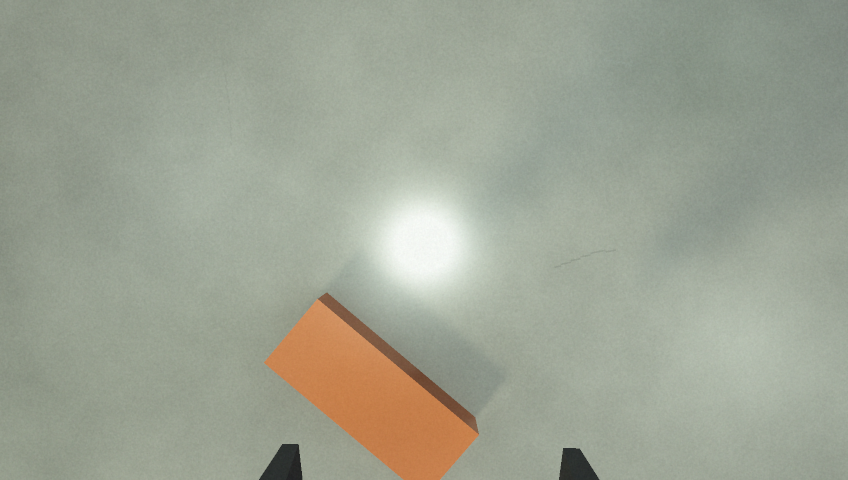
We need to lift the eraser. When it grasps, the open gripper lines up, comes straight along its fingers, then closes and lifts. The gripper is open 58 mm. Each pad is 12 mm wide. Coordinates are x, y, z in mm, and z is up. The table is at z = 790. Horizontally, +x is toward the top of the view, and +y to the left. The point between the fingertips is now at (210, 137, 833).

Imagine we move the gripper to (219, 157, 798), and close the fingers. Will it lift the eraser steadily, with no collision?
Yes.

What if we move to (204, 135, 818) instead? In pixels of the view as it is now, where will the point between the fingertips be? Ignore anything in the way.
(438, 460)

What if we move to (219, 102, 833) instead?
(587, 427)
